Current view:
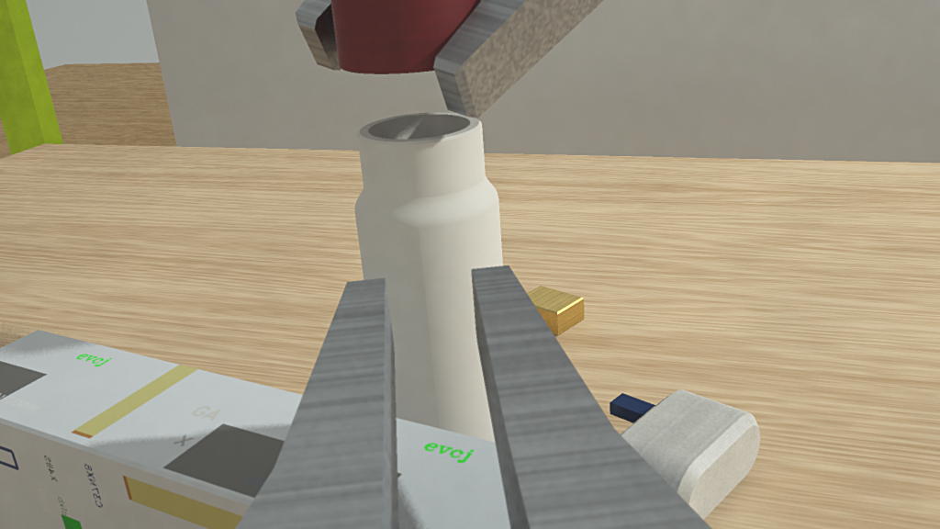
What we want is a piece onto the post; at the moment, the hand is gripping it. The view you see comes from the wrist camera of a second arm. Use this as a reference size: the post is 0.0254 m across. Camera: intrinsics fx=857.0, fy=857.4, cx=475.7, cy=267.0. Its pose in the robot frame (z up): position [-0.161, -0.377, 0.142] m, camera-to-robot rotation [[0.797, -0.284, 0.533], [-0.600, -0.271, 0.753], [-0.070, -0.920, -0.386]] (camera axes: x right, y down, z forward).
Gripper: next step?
It's lined up and straight, so slide it straight on.

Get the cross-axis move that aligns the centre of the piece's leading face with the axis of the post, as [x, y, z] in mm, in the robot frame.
[0.2, 0.0, 0.0]

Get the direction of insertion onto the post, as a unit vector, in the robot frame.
[0.00, 0.00, -1.00]

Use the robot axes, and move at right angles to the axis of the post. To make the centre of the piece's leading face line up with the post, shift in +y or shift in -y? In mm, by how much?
0.0 mm
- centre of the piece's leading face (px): (412, 60)
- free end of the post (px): (419, 126)
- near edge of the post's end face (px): (420, 140)
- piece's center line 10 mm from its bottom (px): (407, 8)
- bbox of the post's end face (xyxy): [359, 112, 479, 141]
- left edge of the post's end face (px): (359, 131)
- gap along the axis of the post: 13.1 mm
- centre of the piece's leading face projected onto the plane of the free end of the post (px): (418, 126)
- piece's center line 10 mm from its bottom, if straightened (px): (407, 8)
